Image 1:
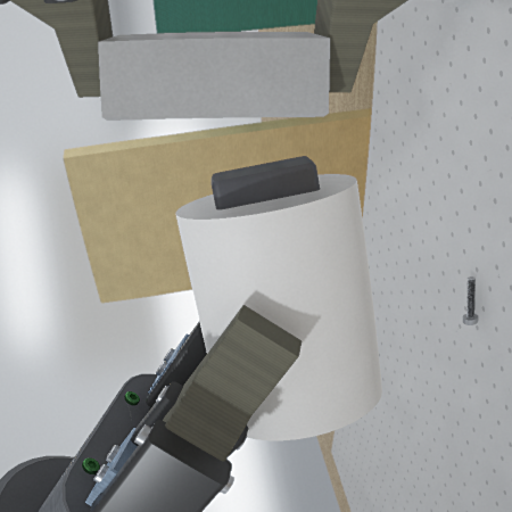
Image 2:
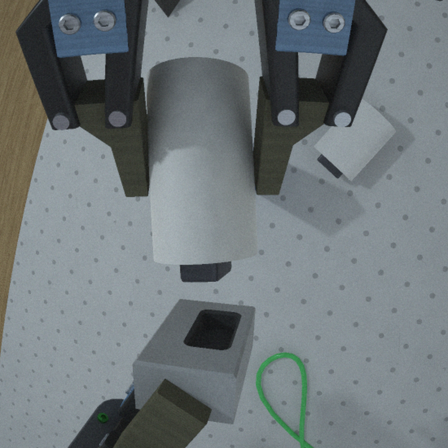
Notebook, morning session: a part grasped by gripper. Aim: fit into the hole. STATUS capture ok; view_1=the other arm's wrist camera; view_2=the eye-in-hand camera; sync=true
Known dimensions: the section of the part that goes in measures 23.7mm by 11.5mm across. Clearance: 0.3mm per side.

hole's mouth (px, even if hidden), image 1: (226,104)
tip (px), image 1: (261,167)
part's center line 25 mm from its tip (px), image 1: (279,270)
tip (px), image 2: (207,275)
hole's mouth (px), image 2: (214,327)
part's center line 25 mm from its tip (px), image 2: (203,196)
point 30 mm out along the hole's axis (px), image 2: (217,233)
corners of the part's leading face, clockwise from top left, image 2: (180,282), (200,270), (231,270), (217,281)
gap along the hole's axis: 14.0 mm
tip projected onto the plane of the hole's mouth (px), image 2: (206,316)
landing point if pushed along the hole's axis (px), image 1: (261,107)
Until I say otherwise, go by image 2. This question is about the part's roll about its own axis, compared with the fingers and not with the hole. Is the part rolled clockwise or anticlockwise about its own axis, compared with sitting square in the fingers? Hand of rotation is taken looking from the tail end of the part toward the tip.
clockwise
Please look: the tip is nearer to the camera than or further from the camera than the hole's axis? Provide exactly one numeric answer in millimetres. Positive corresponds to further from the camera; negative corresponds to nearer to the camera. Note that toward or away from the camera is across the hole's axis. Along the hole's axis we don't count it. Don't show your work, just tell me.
+8.4
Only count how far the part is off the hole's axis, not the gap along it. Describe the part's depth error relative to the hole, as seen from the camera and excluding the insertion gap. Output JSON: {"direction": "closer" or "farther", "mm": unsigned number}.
{"direction": "farther", "mm": 8.4}
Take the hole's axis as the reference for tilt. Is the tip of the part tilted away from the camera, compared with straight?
No
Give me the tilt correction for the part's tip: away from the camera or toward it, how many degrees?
Away from the camera, 11°
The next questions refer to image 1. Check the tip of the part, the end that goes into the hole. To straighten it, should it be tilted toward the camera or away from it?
Toward the camera
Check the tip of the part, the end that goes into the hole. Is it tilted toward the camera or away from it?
Away from it
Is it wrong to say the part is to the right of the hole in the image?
No
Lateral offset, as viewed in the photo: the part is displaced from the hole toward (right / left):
Right
